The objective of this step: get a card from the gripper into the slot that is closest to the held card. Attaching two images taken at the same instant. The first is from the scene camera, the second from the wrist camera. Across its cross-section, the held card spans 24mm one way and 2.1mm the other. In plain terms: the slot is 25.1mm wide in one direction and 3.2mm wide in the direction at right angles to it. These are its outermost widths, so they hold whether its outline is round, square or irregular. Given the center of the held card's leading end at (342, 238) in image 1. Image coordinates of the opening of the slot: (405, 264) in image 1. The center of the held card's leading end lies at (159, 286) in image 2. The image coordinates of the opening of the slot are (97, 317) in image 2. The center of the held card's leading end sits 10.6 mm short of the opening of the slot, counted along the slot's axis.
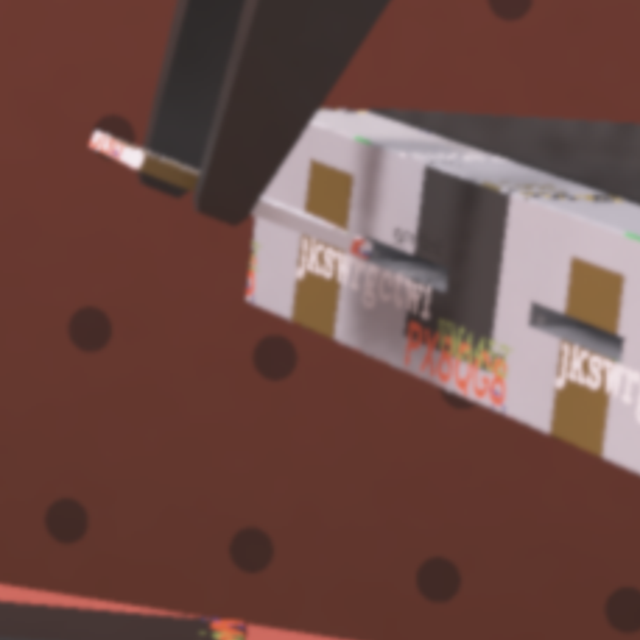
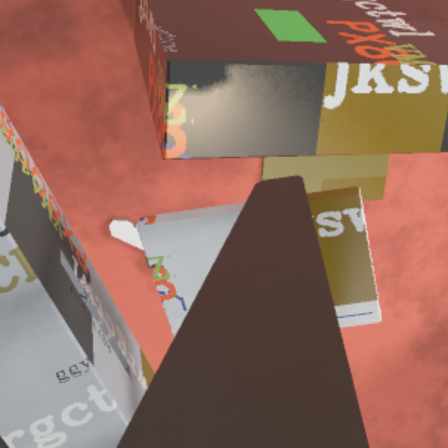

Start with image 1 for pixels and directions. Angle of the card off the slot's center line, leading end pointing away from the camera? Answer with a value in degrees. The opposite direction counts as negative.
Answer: -4.8
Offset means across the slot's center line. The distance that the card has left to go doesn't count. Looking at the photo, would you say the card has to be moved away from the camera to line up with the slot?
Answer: Yes
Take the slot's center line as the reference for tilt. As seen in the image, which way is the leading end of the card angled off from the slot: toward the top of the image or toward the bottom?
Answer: bottom
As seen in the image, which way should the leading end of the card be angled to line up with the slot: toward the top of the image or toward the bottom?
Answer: top
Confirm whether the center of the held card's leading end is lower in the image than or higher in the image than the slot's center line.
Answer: Higher
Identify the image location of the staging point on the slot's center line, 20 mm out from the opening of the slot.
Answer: (262, 258)
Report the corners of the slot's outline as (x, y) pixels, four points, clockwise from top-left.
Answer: (366, 236), (448, 268), (445, 292), (363, 259)
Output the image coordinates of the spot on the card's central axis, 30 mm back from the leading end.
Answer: (130, 155)
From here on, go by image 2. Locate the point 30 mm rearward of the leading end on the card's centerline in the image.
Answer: (357, 258)
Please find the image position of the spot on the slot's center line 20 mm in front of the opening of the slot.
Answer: (221, 262)
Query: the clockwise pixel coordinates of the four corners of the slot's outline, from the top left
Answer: (60, 249), (129, 366), (131, 379), (60, 261)
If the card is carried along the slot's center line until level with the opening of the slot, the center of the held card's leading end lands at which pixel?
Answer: (89, 317)
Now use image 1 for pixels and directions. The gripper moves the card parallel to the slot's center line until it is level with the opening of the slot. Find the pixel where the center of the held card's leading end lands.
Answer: (418, 242)
